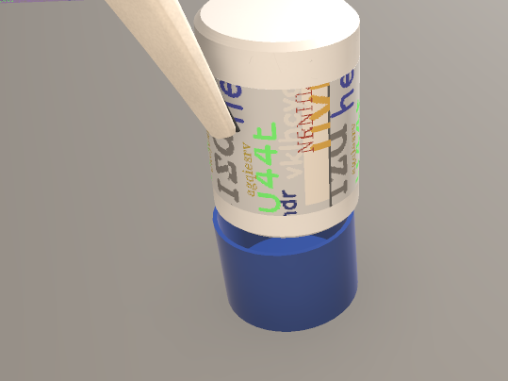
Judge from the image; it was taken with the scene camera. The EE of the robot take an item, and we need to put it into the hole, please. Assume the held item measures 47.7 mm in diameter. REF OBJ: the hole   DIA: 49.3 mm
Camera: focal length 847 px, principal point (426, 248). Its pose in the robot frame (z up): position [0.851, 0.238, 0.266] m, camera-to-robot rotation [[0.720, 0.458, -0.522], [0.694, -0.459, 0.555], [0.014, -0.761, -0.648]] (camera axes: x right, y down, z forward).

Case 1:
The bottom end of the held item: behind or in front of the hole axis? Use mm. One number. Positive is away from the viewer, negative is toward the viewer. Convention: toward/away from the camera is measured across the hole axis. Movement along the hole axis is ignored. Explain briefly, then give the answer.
Bottom at (287, 199), hole at (283, 210)
Gap along the axis ≈ 23.7 mm
Pushed straight in, it lands at (293, 253)
Its miss has a component of 44.0 px toward the viewer
Scale that way ≈ 1.72 px/mm
Offset = 44.0 / 1.72 = 25.6 mm
Answer: -25.6
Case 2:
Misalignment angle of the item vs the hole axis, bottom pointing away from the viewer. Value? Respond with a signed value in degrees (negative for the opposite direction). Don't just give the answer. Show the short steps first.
If it were straight, the item would be seen about 53° from end-on
It's seen about 57° from end-on
Its top leans 57 - 53 = 4° away from the viewer, so its bottom points toward the viewer
Answer: -4
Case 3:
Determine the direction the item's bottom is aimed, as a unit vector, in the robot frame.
[0.02, -0.08, -1.00]
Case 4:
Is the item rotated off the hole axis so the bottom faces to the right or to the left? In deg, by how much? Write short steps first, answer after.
Bottom at (287, 199)
50 mm back along its center line: (280, 60)
If it were straight, that would be at (272, 65)
The difference has a component of 8.6 px to the right
At about 3.38 px/mm, that's 8.6 / 3.38 = 2.5 mm
Its top leans asin(2.5 / 50) = 3° that way, so its bottom points to the left
Answer: Left, 3 deg
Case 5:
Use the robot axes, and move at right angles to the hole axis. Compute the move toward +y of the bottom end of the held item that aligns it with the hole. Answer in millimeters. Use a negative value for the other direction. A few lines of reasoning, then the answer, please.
Move to the right ≈ -1.7 mm, along [0.57, 0.82, 0.00]
Move away from the viewer ≈ 25.6 mm, along [-0.82, 0.57, 0.00]
y: -1.7 × 0.82 + 25.6 × 0.57 = 13.2 mm
Answer: 13.2
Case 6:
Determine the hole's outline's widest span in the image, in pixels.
132 px
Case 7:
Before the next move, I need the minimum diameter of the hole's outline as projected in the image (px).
79 px
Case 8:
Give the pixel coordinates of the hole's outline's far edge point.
(279, 172)
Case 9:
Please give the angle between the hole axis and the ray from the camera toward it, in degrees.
53 deg
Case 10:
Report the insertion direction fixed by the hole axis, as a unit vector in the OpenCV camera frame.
[-0.01, 0.76, 0.65]
